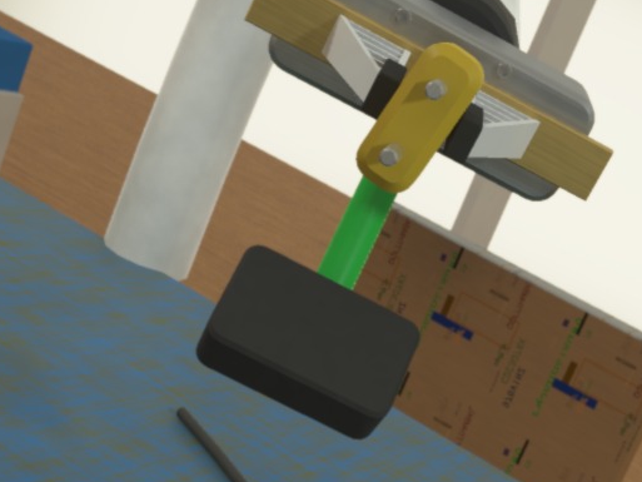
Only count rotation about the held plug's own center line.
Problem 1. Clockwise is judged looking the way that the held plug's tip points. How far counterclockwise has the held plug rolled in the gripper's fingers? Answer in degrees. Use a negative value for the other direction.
+7

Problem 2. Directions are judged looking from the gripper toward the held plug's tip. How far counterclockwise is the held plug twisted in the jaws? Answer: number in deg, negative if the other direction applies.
+7
